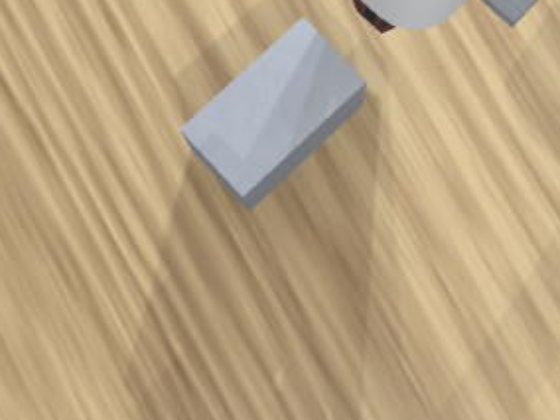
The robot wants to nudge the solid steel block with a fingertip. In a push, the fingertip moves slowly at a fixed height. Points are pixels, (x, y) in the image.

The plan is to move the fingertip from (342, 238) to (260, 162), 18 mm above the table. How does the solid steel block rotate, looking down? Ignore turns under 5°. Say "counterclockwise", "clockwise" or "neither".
clockwise
